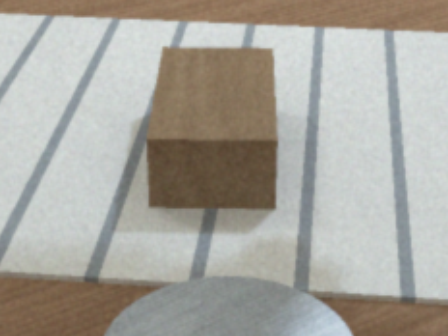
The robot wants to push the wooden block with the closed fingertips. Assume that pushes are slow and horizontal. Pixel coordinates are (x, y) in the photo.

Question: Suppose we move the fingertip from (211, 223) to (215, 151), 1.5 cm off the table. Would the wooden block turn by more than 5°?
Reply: No
